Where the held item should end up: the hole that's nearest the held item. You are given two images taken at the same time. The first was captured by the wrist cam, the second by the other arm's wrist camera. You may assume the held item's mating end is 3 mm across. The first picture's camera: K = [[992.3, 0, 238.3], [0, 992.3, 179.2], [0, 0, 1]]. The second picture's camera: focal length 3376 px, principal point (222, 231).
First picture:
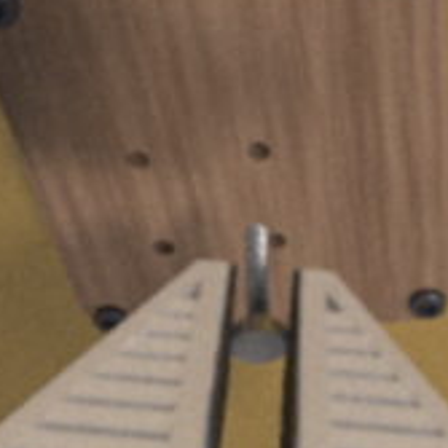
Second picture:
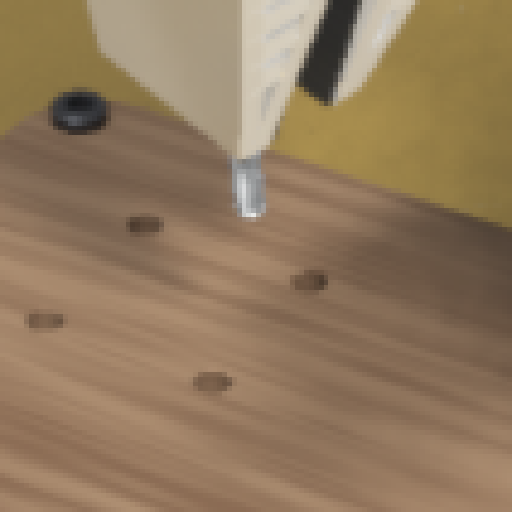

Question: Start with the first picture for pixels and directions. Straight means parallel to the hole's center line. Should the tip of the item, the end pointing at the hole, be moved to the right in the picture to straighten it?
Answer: Yes
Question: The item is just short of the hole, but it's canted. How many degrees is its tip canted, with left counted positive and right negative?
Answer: +5°
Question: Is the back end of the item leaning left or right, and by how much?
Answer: Right, 5°
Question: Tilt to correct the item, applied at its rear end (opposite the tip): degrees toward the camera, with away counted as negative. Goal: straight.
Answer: 3°
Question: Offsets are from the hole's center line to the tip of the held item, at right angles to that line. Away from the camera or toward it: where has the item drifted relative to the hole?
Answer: Toward it
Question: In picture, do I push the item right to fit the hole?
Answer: No
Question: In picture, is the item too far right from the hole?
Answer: Yes
